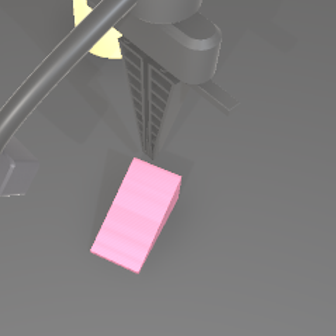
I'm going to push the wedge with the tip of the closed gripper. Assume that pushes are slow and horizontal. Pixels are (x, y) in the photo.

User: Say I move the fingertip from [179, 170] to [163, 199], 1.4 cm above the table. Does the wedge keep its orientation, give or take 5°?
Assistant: No
